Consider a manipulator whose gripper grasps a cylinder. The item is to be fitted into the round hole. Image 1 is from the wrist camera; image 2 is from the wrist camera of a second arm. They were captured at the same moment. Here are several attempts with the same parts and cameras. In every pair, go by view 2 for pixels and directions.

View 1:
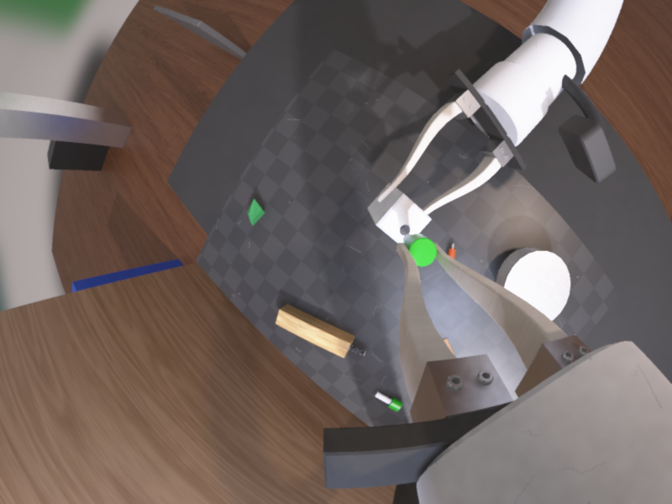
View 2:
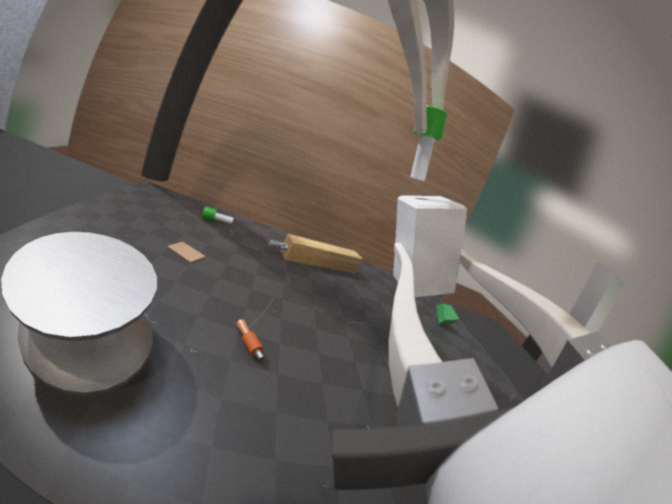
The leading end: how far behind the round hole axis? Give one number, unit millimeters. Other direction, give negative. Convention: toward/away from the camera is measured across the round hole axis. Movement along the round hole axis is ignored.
1.4
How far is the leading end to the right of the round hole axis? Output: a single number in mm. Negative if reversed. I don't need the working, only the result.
-2.7
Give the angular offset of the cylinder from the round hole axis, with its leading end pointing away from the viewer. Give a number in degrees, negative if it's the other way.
1
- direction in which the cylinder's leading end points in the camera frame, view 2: [-0.18, 0.89, 0.42]

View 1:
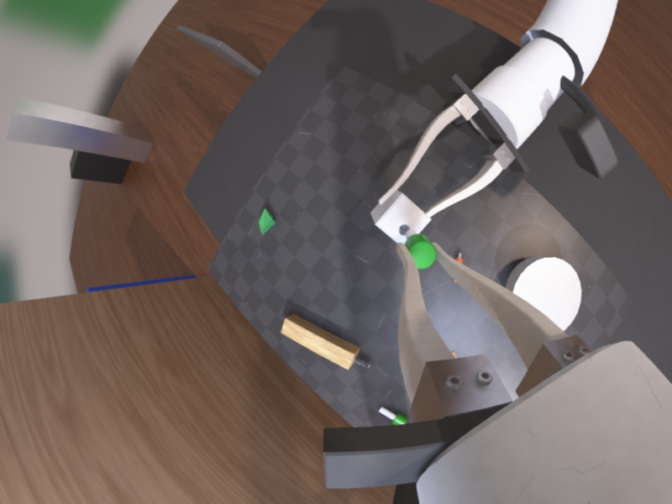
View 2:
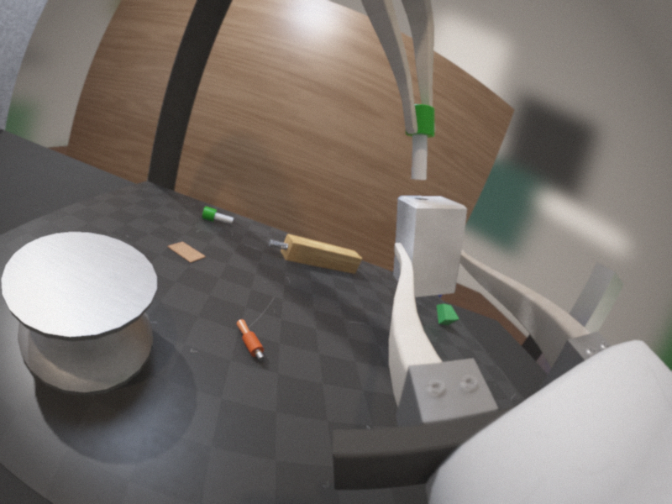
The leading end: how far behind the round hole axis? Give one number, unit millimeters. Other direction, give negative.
-1.9
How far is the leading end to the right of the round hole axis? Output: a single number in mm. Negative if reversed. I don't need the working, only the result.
-2.1
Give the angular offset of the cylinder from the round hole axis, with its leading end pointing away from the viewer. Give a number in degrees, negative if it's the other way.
-4
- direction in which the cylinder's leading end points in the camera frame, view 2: [-0.01, 0.96, 0.29]
